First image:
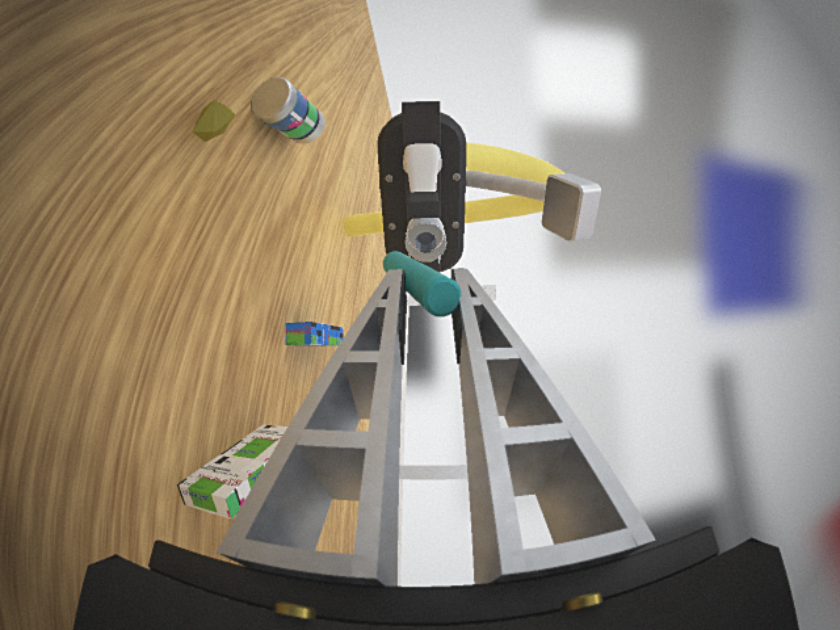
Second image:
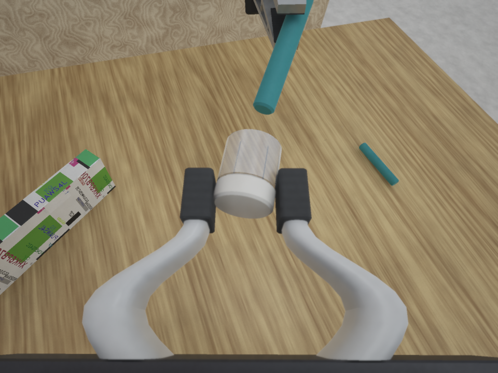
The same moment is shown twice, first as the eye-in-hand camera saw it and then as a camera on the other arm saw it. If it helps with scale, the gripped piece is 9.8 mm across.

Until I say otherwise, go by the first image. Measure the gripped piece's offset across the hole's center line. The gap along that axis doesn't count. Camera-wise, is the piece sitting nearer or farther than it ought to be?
farther
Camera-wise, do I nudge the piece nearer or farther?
nearer
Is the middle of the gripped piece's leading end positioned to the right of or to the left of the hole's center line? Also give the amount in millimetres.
12.8 mm left
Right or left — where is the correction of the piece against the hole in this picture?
Right
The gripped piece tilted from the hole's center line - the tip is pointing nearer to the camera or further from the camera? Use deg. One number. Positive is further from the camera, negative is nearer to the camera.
12.3
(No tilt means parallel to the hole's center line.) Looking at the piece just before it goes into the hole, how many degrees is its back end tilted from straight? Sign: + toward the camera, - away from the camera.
+12.3°
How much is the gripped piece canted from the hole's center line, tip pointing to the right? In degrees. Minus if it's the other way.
-14.5
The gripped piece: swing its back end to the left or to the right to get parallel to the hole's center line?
left
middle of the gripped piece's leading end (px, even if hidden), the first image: (394,263)
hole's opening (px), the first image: (425,242)
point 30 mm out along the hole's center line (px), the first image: (426,263)
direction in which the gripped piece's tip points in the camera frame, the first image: [-0.27, -0.28, 0.92]
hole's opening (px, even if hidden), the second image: (254,146)
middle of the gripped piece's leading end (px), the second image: (262,110)
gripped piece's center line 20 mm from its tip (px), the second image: (277,70)
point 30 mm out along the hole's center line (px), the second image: (265,84)
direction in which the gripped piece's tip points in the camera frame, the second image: [-0.33, 0.93, -0.16]
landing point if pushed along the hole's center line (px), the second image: (252,164)
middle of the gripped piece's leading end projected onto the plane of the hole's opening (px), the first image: (398,243)
